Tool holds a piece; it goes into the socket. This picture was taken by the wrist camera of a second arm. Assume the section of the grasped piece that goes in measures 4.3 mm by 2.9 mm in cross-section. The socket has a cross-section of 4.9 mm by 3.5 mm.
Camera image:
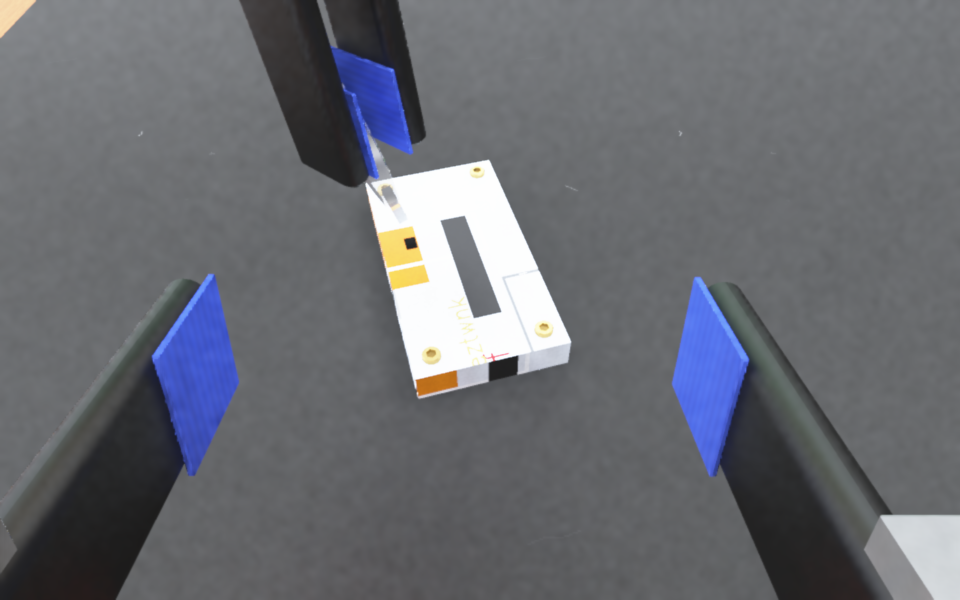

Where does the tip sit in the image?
(403, 219)
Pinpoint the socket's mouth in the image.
(410, 243)
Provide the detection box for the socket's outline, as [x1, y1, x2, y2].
[403, 236, 418, 250]
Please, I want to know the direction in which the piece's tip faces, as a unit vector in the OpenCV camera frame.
[0.41, 0.76, 0.51]
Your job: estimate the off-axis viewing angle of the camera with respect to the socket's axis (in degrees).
45
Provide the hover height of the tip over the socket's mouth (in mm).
10.7
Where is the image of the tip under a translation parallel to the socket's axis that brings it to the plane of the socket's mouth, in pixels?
(407, 246)
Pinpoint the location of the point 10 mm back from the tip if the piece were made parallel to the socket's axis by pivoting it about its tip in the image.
(399, 192)
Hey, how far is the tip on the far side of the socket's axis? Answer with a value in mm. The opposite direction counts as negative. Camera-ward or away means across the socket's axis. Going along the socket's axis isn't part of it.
-1.0
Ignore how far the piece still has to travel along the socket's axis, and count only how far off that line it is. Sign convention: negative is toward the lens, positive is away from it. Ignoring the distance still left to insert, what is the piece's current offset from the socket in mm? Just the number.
-1.0
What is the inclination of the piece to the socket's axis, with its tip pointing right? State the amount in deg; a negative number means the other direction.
20
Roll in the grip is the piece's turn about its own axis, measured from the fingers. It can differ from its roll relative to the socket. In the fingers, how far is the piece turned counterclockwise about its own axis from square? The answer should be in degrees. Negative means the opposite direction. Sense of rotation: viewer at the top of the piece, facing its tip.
-31
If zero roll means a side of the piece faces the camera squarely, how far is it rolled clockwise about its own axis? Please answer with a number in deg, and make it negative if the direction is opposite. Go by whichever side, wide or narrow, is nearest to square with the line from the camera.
4
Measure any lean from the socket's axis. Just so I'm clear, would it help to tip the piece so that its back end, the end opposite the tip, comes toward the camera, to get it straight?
Yes
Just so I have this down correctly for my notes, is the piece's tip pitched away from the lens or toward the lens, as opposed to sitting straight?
Toward
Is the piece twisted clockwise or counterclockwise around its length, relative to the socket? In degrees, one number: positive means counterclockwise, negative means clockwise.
2
